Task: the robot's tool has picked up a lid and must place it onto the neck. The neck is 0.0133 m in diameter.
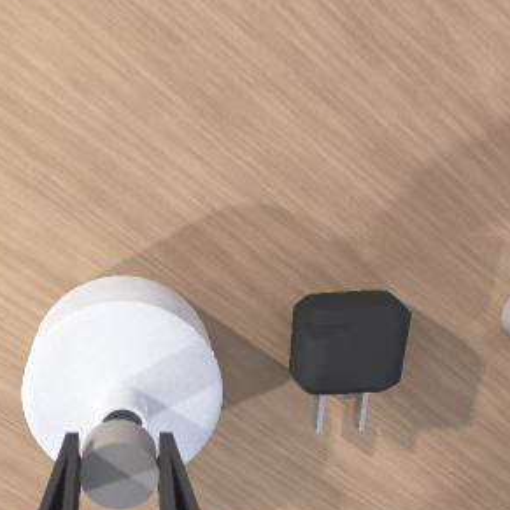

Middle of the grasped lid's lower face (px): (119, 452)
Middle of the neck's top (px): (122, 428)
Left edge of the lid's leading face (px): (81, 452)
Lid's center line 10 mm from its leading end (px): (119, 474)
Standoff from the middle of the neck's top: 11.0 mm
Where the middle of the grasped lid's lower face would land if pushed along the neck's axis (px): (119, 431)
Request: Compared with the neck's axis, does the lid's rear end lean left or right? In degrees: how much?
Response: 0°
